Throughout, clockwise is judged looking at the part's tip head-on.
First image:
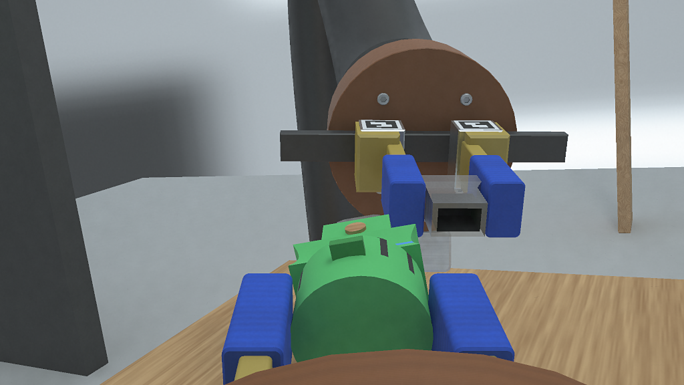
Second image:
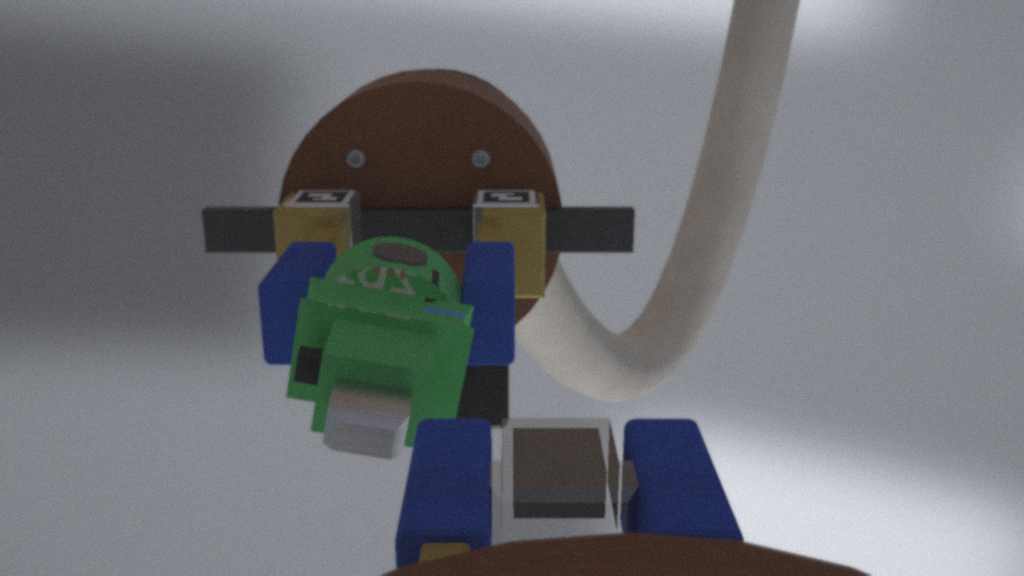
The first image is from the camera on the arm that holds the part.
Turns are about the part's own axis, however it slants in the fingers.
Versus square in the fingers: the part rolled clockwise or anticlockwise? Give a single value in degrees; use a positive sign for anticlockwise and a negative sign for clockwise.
-12
